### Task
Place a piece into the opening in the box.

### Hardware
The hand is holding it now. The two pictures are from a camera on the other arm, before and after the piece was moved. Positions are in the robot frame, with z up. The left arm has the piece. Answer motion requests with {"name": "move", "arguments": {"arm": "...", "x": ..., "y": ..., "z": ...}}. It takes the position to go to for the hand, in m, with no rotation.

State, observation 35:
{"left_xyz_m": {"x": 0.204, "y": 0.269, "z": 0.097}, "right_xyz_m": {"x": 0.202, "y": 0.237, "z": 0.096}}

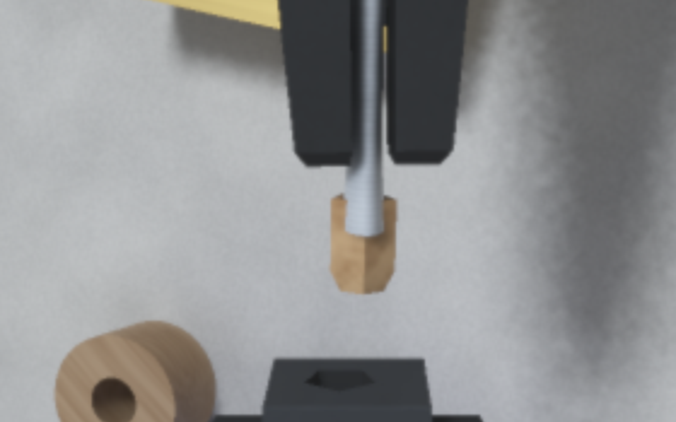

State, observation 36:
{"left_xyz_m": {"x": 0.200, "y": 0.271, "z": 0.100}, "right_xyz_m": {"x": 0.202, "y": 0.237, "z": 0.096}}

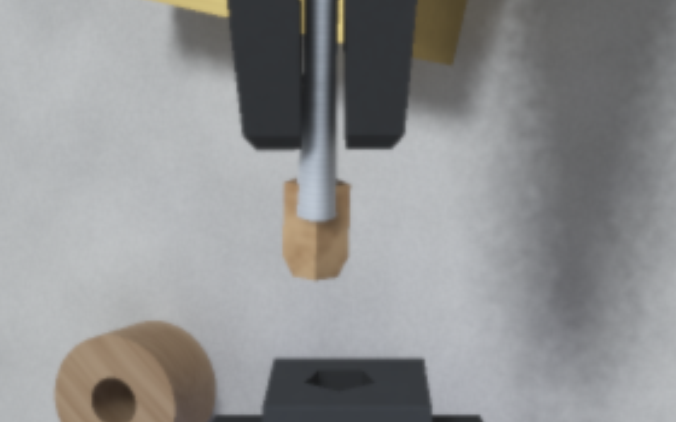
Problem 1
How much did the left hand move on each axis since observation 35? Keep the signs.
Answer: {"x": -0.004, "y": 0.002, "z": 0.003}
